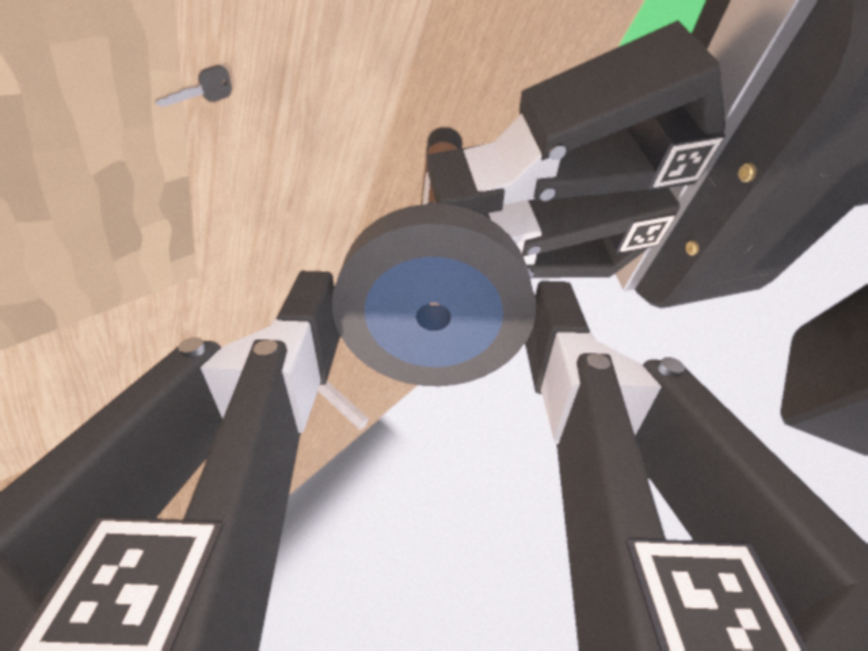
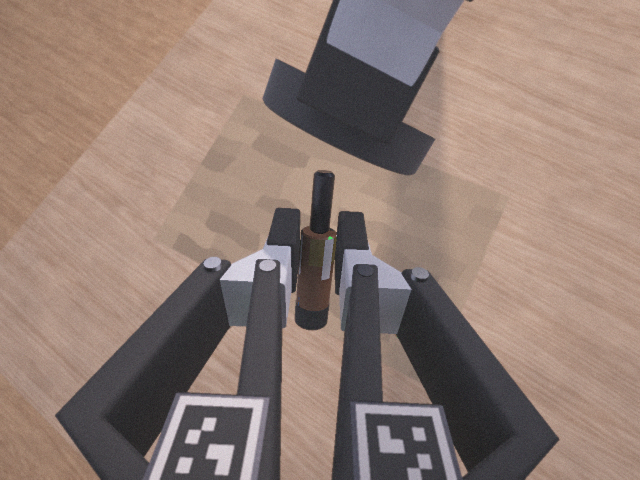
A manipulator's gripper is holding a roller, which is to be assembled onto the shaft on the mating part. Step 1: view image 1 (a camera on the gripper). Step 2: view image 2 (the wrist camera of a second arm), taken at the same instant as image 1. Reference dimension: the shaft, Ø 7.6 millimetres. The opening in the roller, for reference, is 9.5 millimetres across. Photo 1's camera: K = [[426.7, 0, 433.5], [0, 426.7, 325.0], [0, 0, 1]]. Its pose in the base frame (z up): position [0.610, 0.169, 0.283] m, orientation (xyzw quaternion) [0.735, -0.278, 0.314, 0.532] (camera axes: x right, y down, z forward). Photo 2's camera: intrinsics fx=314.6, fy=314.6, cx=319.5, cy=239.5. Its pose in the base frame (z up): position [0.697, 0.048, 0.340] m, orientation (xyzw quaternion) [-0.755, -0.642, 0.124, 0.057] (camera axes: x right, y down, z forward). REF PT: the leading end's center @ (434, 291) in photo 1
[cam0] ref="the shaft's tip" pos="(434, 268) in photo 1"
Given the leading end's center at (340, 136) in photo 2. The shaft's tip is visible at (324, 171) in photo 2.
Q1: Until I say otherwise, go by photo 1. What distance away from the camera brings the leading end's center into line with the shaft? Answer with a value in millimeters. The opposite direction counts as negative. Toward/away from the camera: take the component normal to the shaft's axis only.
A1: 4.1

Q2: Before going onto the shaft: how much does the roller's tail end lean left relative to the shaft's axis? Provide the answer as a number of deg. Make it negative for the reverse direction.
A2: -1

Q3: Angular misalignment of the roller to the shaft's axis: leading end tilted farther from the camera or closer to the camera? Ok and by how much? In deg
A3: Farther, 20 degrees

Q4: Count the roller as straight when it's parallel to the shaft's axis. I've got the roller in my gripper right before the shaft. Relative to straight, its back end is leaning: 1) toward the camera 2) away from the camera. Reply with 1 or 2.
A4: 1

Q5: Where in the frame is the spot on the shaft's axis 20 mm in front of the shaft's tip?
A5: (430, 322)

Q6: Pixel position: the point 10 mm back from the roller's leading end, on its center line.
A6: (433, 312)

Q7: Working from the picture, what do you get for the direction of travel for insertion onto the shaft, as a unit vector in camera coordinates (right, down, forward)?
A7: [0.06, -0.85, 0.52]

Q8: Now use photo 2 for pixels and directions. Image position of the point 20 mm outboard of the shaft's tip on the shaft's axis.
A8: (330, 109)

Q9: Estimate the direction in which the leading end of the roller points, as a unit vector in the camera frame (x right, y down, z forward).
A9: [-0.41, 0.81, 0.41]

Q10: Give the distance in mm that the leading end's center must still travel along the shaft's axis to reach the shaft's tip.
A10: 11.9 mm

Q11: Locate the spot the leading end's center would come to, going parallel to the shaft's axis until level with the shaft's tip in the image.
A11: (336, 173)

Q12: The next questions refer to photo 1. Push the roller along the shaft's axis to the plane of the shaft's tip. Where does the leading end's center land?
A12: (437, 259)
